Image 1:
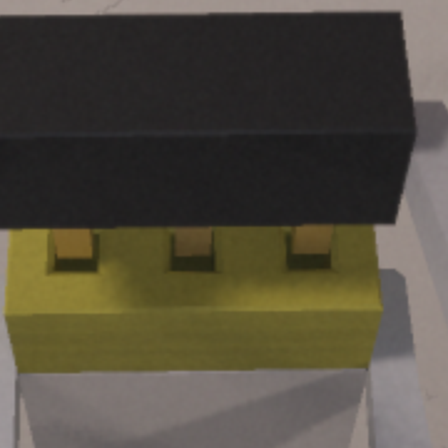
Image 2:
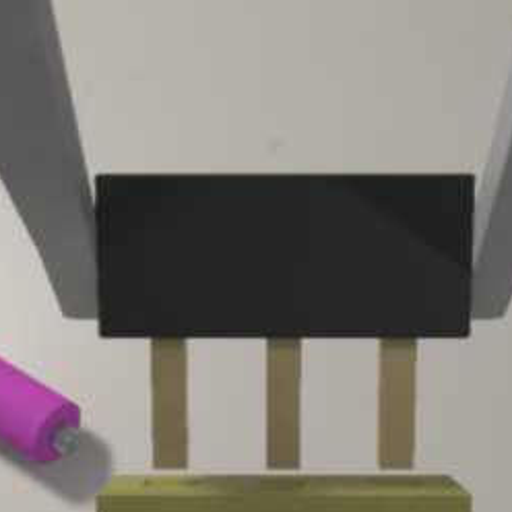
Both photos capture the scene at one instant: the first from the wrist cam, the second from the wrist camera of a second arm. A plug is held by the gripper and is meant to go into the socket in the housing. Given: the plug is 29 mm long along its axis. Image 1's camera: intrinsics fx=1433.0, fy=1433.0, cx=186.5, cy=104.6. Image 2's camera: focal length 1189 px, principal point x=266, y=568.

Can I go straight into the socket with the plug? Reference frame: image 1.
Yes. It's lined up and straight, so guide it straight in.

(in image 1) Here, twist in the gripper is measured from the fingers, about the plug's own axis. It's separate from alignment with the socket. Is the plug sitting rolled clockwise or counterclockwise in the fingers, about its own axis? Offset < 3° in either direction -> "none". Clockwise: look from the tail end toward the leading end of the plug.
none
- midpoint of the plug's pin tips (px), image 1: x=192, y=240
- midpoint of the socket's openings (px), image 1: x=192, y=248
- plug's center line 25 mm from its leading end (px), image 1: x=193, y=99
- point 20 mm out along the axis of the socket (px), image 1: x=193, y=141
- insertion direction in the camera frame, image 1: [0.00, 0.57, 0.82]
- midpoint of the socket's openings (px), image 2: x=283, y=482
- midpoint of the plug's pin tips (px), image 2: x=283, y=467
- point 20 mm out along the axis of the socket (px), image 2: x=283, y=291
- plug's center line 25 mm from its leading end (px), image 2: x=283, y=225
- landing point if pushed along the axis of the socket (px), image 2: x=283, y=482
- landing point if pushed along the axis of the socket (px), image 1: x=192, y=248
